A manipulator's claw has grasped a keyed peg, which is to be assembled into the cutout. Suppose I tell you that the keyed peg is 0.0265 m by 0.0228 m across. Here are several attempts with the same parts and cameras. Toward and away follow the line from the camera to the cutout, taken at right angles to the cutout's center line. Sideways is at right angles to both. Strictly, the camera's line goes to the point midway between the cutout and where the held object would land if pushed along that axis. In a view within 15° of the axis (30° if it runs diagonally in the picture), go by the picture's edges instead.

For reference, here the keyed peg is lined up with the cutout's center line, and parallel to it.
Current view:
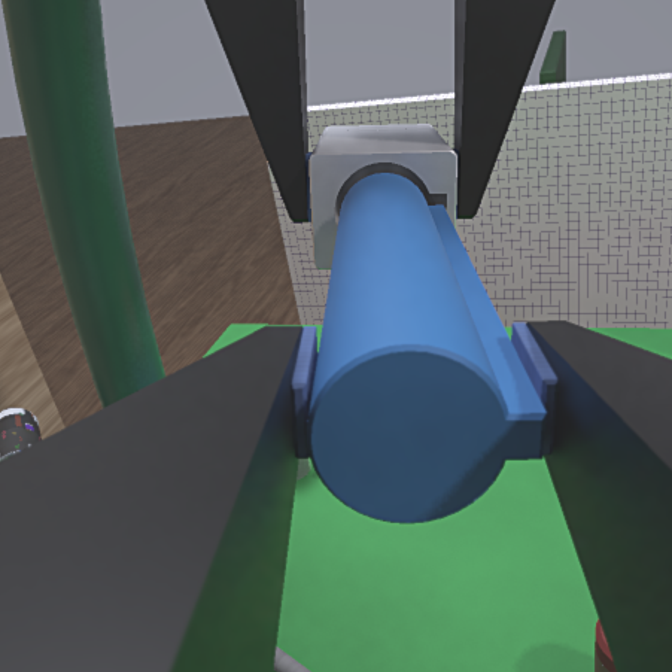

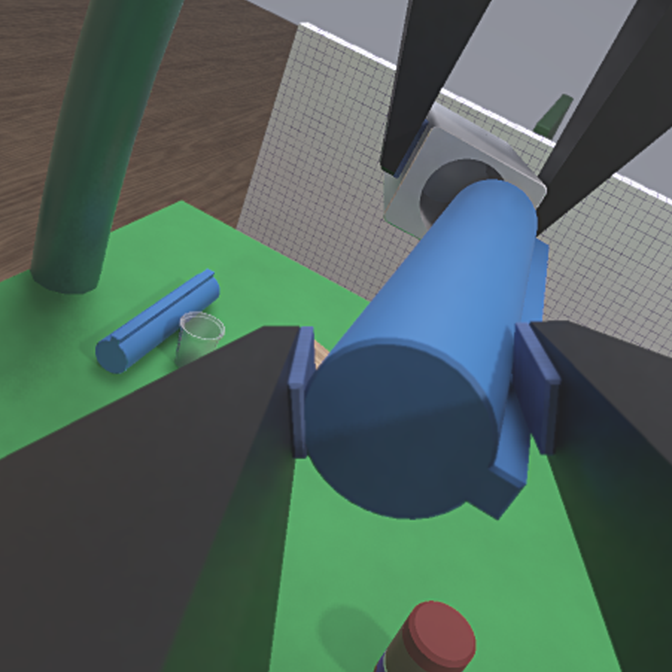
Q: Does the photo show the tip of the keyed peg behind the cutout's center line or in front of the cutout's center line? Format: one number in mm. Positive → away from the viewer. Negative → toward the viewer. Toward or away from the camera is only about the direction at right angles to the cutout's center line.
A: -0.3

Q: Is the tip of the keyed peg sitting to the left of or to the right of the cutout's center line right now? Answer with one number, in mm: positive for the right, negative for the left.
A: 4.3

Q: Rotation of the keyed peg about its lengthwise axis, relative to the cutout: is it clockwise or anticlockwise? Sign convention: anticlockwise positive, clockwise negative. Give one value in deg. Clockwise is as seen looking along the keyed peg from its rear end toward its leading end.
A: 1

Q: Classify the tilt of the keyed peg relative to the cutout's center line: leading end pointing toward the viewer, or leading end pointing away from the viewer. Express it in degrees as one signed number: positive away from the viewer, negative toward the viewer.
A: 9

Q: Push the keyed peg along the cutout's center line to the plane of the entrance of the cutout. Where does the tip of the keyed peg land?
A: [477, 196]

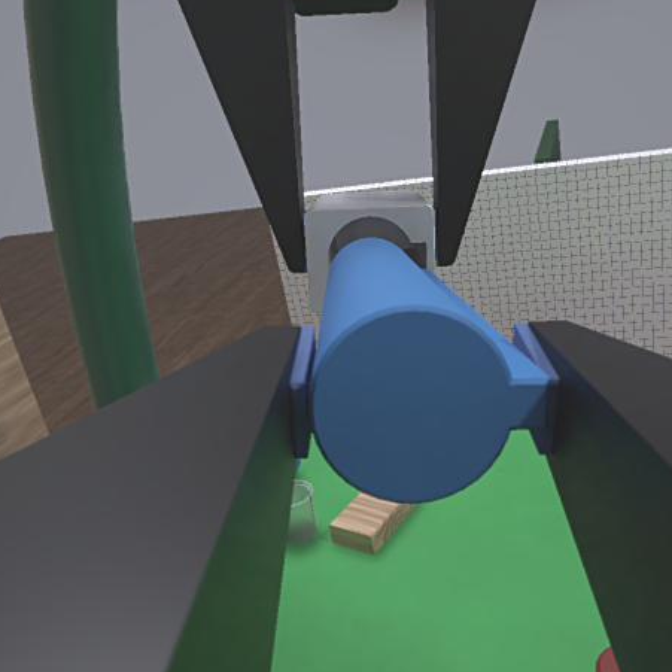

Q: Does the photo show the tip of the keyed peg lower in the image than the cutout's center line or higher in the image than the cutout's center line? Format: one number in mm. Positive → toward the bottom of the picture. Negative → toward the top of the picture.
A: 1.3

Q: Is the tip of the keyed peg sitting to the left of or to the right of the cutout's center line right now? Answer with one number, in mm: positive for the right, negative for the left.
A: -0.1

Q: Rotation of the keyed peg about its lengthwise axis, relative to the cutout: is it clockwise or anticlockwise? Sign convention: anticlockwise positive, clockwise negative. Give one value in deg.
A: -2

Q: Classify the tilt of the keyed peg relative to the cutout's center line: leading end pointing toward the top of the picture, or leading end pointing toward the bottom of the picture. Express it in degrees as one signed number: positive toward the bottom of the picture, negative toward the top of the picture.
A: 4

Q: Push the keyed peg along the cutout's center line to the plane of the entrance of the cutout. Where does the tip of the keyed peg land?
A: [370, 264]

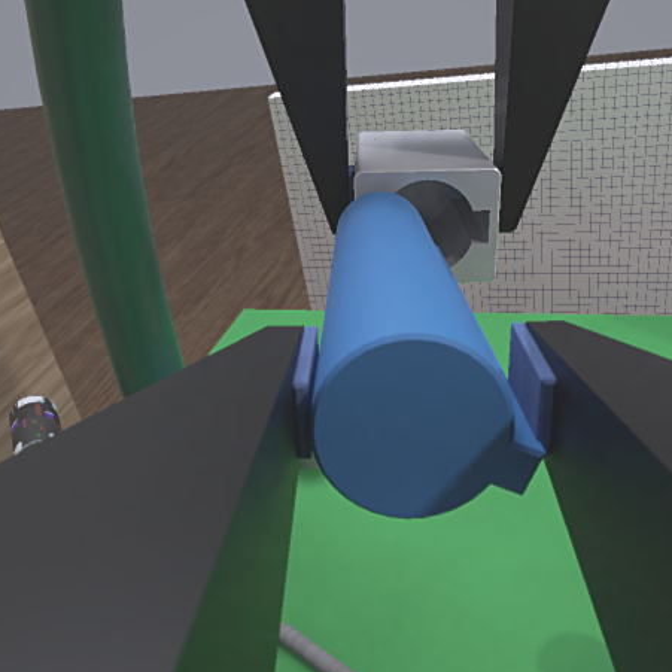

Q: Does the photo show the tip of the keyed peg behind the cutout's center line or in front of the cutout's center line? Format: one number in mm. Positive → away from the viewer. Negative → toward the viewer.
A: -2.7

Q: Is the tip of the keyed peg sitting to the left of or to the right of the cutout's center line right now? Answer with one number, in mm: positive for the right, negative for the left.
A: -12.4

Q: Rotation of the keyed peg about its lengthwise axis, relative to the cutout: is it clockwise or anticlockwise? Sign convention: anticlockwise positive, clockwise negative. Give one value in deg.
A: -23

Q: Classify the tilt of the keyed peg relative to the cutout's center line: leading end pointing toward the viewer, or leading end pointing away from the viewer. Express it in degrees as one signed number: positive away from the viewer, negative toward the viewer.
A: 5

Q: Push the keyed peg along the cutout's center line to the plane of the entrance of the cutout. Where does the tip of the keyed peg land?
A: [379, 227]

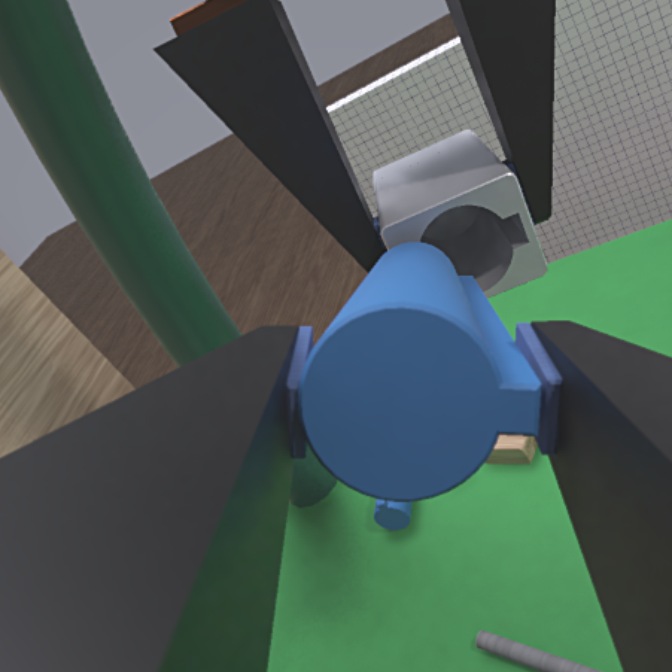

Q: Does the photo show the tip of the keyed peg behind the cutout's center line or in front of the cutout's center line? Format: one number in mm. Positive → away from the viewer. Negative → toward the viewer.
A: 0.1

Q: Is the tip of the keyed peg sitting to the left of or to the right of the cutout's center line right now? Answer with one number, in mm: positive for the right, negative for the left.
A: -15.8

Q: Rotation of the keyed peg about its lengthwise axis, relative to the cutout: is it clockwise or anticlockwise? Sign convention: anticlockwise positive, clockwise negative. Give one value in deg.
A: -24

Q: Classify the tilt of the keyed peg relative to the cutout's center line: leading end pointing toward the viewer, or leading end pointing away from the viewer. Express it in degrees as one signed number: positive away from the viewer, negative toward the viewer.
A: 15

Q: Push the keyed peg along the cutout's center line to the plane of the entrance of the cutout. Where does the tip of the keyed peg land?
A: [410, 272]

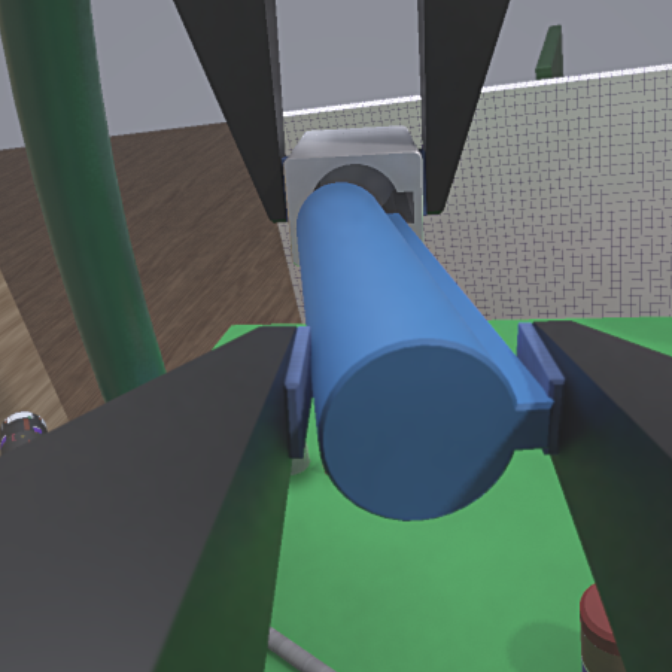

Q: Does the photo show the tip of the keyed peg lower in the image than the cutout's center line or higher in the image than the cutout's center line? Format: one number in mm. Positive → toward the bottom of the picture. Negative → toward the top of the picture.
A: 0.0

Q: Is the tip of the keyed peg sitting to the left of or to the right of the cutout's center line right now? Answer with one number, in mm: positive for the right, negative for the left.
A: -3.5

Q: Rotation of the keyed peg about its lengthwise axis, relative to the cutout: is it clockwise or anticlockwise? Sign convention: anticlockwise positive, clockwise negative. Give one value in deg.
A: -2

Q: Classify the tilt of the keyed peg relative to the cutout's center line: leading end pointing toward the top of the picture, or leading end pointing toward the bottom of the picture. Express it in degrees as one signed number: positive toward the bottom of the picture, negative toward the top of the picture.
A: 1

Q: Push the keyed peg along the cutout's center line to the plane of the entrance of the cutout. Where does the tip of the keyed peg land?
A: [342, 210]

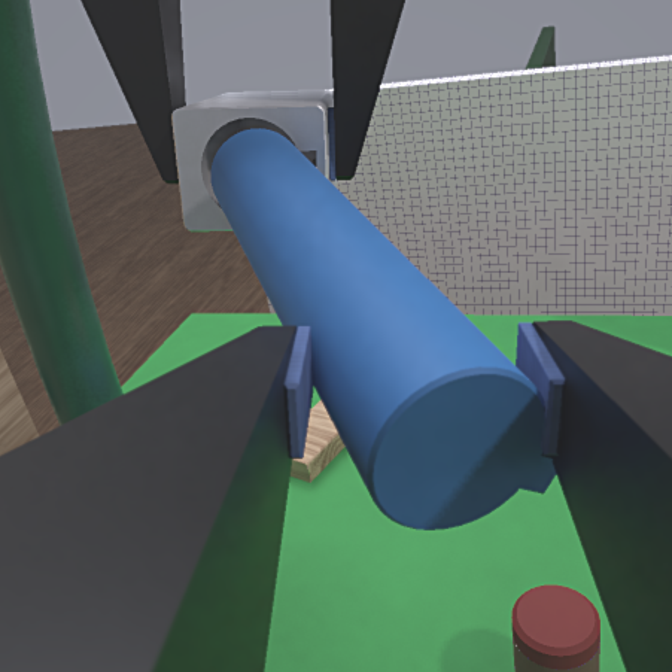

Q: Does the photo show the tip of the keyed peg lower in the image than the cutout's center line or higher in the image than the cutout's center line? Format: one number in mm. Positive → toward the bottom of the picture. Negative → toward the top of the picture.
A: -0.2

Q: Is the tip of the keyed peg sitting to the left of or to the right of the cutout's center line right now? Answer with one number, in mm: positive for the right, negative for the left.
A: 2.5

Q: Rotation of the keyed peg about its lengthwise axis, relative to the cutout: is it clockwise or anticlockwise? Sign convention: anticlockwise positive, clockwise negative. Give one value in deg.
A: -27

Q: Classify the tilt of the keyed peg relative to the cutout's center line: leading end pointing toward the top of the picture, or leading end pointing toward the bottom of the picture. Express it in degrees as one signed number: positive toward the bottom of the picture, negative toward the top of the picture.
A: -7

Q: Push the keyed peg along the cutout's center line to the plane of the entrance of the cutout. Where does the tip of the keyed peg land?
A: [261, 169]
